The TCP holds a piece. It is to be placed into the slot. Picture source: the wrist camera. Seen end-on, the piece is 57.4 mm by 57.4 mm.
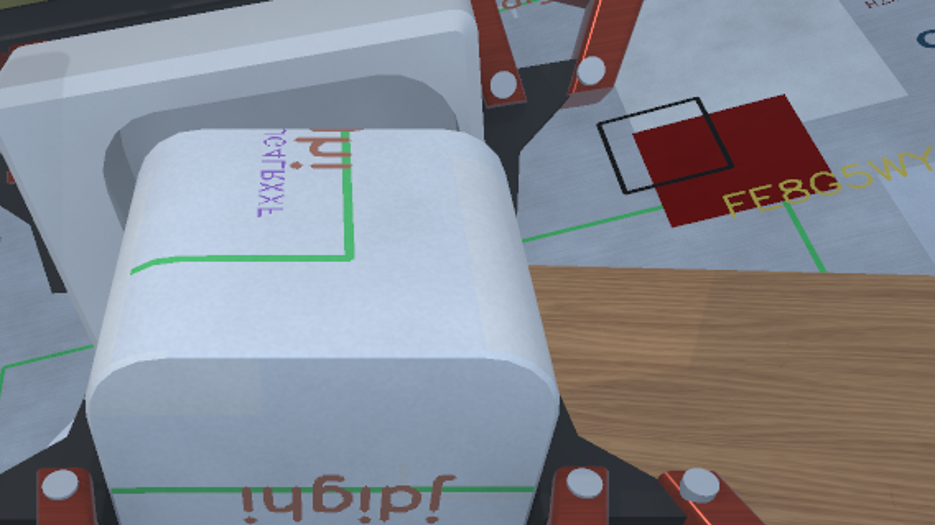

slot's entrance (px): (300, 252)
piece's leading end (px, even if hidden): (322, 278)
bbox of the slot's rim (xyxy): [80, 61, 478, 392]
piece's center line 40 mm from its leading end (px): (322, 461)
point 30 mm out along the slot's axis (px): (293, 363)
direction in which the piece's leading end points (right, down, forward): [-0.01, -0.75, 0.66]
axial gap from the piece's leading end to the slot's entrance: 9.1 mm
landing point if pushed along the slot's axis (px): (323, 248)
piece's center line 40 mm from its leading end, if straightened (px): (316, 449)
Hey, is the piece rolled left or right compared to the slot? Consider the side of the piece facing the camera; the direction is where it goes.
right
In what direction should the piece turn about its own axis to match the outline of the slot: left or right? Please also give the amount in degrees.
left, 10°
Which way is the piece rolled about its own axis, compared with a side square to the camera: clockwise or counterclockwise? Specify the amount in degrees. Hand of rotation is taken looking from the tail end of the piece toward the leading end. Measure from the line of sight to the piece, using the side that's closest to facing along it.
0°
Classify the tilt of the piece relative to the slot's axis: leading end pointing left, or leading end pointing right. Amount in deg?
left, 1°
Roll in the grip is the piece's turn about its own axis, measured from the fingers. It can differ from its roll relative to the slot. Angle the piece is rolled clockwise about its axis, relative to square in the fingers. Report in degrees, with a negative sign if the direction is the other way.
0
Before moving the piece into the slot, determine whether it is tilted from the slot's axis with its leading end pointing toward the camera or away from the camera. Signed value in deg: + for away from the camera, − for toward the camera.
-4
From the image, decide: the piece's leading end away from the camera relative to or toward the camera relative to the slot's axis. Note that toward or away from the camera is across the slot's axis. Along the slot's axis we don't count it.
toward
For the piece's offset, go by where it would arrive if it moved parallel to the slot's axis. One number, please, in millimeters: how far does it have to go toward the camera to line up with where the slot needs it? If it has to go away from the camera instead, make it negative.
-1.2 mm
